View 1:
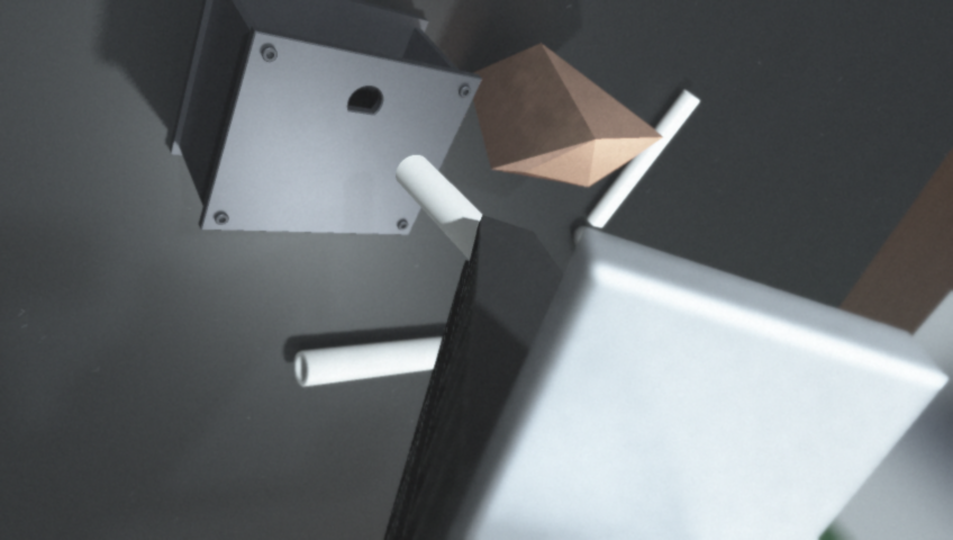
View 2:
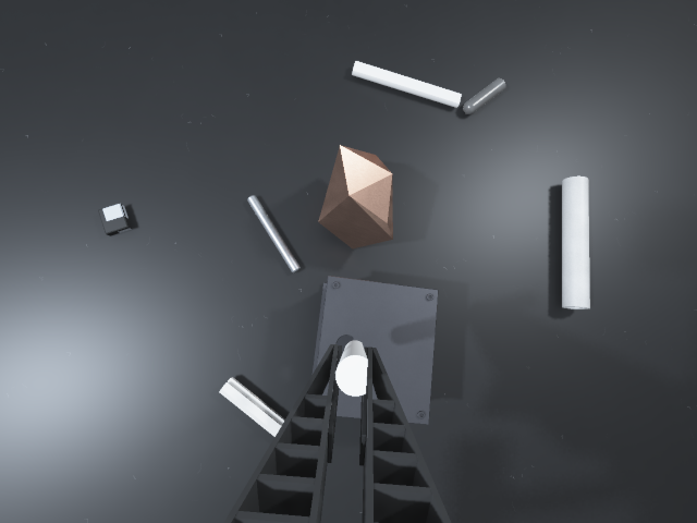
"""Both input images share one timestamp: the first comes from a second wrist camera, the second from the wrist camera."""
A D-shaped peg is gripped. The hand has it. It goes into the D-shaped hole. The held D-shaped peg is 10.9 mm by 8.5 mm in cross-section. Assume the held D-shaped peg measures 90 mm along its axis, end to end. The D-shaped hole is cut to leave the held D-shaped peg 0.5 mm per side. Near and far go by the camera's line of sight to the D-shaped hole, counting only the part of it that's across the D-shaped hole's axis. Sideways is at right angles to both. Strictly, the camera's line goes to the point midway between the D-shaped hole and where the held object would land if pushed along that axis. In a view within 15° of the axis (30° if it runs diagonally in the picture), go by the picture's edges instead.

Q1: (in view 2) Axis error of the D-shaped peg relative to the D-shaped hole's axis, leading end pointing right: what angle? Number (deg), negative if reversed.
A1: 8
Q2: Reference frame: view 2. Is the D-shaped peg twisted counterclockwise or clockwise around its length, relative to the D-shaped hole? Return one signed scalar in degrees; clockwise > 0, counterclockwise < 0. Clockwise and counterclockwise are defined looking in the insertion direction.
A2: -2
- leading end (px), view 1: (412,171)
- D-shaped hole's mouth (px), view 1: (365,102)
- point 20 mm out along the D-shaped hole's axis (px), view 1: (390,137)
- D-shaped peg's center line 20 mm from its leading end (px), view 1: (445,205)
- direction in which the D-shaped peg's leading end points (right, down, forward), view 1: [-0.51, -0.55, 0.66]
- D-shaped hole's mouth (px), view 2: (346,345)
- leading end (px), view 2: (355,351)
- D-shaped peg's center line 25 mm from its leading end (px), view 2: (355,355)
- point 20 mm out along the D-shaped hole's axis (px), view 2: (350,347)
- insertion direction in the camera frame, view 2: [-0.12, 0.16, 0.98]
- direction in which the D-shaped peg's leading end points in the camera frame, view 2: [0.02, 0.16, 0.99]
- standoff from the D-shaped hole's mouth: 38.2 mm
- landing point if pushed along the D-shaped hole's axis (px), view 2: (346,347)
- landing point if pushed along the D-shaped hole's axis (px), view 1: (362,102)
